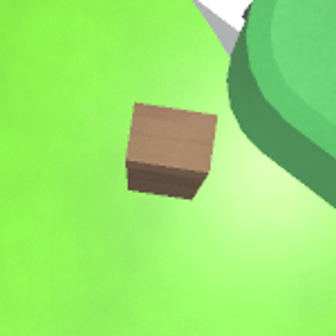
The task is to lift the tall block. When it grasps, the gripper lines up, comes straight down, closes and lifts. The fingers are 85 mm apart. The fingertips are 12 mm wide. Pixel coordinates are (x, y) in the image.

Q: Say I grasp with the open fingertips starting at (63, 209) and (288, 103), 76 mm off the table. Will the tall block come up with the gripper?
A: Yes.
